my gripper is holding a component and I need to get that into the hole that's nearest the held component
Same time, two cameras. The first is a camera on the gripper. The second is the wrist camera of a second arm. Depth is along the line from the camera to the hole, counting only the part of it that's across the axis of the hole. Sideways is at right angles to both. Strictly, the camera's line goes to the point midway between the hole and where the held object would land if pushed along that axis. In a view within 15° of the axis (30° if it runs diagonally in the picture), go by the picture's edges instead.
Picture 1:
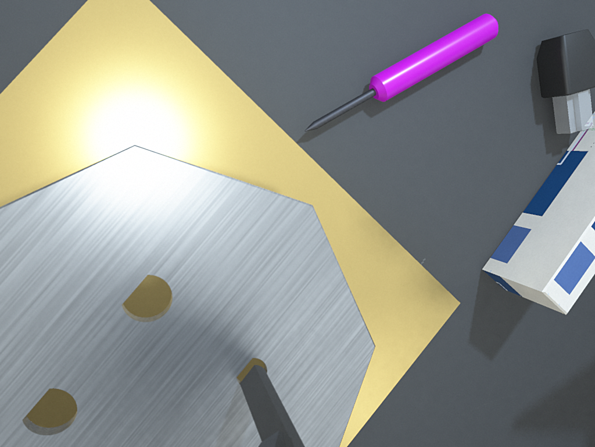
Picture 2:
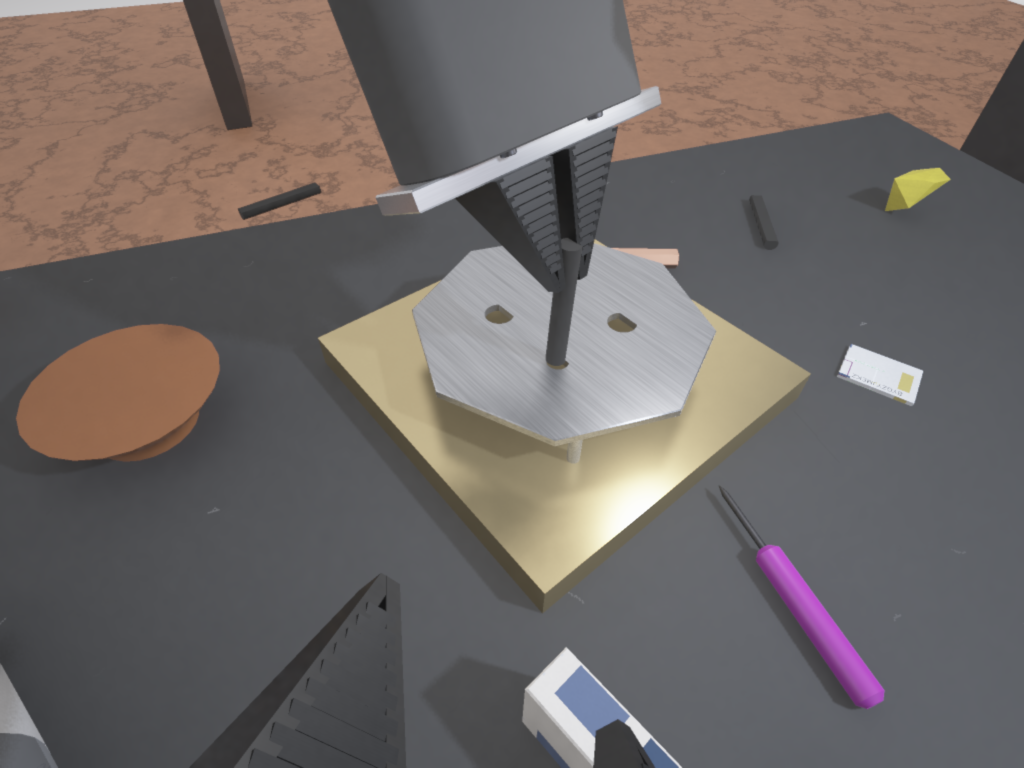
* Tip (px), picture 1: (253, 378)
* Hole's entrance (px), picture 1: (251, 373)
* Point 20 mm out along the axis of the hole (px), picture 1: (270, 411)
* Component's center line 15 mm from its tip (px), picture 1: (265, 405)
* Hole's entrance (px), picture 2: (557, 361)
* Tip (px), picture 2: (555, 359)
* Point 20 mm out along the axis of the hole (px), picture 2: (561, 321)
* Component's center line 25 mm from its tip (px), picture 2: (562, 307)
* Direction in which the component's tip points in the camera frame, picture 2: [-0.04, 0.70, 0.72]
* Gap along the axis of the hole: 1 mm
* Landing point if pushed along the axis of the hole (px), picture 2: (555, 361)
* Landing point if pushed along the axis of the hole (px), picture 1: (252, 376)
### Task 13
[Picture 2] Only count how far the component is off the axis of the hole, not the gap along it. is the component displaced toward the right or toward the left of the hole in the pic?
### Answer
toward the left
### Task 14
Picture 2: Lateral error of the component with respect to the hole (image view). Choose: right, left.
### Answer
Left
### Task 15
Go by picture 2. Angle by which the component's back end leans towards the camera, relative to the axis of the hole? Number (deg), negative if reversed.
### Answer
-2
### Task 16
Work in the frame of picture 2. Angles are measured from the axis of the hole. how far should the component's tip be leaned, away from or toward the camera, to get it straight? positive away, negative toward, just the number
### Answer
+2°
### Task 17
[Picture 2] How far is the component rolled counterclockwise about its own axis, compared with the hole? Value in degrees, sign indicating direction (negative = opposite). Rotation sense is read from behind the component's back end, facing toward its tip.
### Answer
1
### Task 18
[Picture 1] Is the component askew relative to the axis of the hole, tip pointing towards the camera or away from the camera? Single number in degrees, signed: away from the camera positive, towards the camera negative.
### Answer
2
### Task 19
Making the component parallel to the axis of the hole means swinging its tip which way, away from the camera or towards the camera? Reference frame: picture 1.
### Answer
Towards
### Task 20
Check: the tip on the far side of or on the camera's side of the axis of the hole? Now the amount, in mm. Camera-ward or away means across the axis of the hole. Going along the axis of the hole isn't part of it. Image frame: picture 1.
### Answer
1 mm to the far side
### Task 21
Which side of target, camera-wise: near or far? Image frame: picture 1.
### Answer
Far.
